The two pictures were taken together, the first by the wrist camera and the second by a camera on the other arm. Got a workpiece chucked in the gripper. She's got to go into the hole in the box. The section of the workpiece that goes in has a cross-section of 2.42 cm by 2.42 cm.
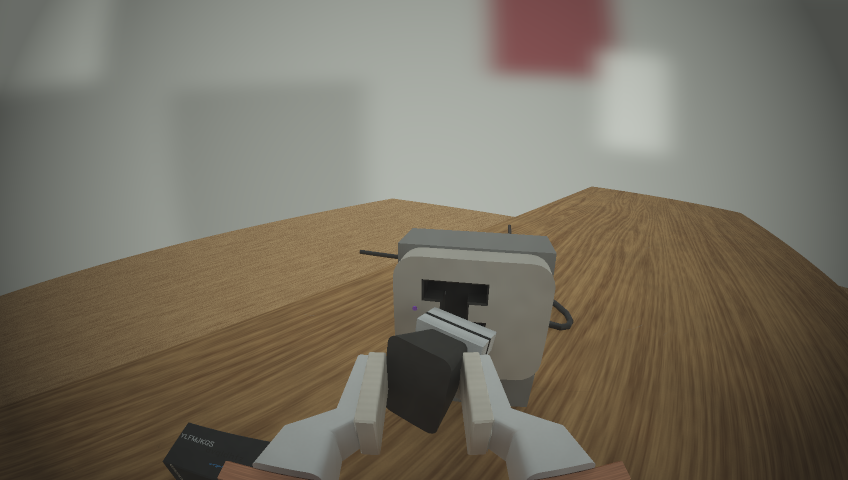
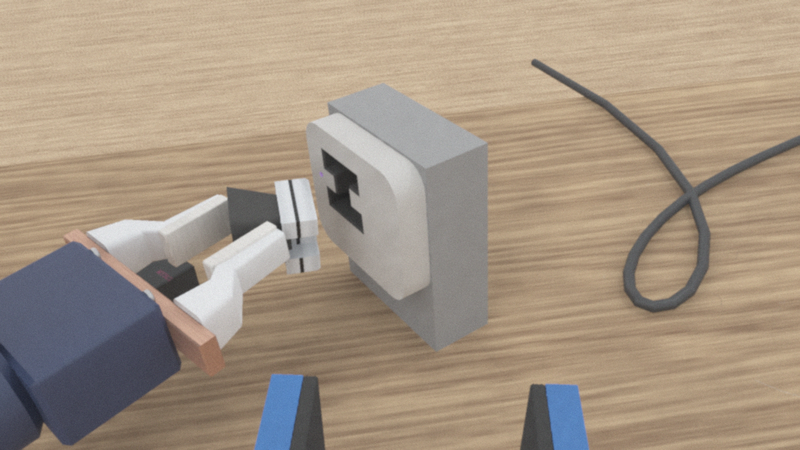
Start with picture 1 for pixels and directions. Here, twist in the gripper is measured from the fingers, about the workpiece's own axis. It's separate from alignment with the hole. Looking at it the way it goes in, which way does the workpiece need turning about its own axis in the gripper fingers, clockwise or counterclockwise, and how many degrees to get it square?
9.1° counterclockwise
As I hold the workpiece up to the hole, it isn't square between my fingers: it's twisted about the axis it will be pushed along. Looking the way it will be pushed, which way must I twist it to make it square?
Counterclockwise
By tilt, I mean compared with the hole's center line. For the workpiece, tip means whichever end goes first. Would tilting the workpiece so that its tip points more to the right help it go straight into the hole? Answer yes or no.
no
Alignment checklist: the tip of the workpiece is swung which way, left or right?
right
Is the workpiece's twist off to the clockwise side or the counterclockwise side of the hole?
clockwise
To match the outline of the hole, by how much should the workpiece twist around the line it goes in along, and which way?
Anticlockwise, 7.1°.
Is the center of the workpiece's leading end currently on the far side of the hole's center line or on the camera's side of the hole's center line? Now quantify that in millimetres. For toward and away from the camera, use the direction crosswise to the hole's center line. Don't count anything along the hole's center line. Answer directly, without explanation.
far side, 5 mm
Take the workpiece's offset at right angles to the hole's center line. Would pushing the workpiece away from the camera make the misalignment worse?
Yes
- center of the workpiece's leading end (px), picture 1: (459, 346)
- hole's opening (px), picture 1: (453, 312)
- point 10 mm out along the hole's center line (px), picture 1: (450, 324)
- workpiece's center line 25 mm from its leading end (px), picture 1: (421, 380)
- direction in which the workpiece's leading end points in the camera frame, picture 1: [0.55, -0.17, 0.82]
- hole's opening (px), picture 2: (342, 191)
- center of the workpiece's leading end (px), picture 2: (314, 223)
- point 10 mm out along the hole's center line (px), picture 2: (319, 200)
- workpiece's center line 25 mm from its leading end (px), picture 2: (245, 232)
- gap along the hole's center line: 15 mm
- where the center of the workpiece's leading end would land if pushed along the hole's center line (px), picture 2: (350, 208)
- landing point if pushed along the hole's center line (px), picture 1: (464, 325)
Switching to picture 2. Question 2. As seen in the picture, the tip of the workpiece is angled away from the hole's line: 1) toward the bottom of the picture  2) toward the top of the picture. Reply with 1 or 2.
1
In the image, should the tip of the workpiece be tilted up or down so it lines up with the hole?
up
